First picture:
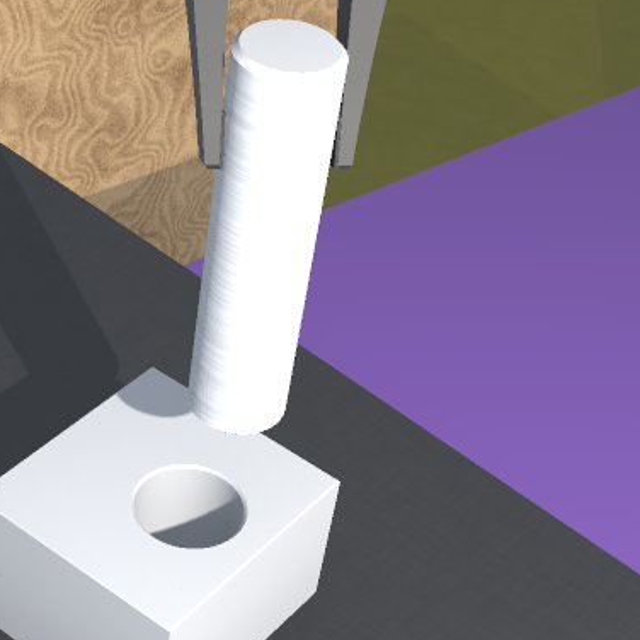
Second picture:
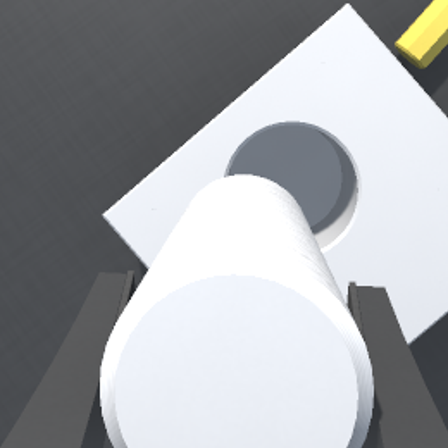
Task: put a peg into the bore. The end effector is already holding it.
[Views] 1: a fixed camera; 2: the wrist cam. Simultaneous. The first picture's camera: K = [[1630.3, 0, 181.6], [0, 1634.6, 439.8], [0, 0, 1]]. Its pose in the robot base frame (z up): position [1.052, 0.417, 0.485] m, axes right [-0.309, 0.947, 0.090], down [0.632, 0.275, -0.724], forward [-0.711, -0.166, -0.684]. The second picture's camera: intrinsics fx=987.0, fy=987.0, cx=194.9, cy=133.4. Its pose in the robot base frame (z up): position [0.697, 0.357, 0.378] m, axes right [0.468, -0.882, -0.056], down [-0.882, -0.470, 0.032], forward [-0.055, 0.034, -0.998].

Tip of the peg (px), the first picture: (235, 404)
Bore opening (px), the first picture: (189, 505)
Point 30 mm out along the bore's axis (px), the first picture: (198, 439)
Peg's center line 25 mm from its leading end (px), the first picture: (244, 345)
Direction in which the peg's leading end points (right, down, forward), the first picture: [-0.09, 0.72, 0.68]
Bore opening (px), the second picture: (291, 190)
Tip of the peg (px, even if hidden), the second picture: (243, 238)
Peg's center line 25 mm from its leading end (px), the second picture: (242, 254)
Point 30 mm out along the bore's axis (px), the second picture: (296, 201)
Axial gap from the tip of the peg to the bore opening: 36.6 mm
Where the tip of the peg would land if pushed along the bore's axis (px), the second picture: (244, 220)
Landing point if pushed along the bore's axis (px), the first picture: (223, 484)
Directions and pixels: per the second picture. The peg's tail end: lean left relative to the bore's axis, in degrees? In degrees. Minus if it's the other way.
0
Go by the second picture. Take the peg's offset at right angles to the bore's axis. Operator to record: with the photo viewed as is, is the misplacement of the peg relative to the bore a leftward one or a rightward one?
Leftward
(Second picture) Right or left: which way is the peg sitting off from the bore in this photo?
left
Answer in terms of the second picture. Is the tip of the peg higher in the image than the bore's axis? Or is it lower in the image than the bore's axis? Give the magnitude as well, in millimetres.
8.5 mm lower
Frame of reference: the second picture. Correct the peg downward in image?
No
